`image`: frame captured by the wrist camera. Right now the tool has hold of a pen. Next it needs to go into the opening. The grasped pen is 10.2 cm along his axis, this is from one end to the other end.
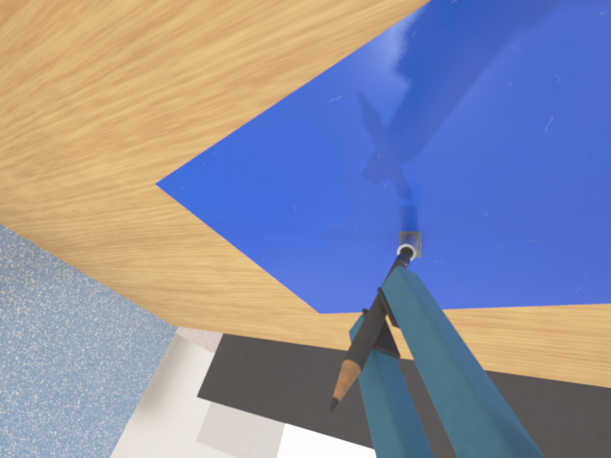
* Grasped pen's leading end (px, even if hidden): (403, 258)
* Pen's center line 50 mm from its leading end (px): (378, 310)
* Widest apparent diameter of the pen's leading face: 10 px
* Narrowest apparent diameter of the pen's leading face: 8 px
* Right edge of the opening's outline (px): (413, 253)
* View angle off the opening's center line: 15°
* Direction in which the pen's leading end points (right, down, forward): [0.49, -0.39, 0.78]
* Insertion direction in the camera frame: [0.39, -0.16, 0.91]
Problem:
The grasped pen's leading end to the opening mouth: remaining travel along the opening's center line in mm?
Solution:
Unclear when looking along the axis: probably 3 to 24 mm. A side view would help.
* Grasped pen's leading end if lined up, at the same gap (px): (404, 259)
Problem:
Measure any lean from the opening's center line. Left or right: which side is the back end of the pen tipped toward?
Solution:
Left
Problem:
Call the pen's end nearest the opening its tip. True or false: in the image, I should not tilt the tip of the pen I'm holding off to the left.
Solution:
False
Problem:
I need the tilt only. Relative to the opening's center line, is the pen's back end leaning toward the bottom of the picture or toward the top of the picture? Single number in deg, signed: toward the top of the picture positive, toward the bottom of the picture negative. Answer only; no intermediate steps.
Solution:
-15
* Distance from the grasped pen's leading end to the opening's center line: 1 mm
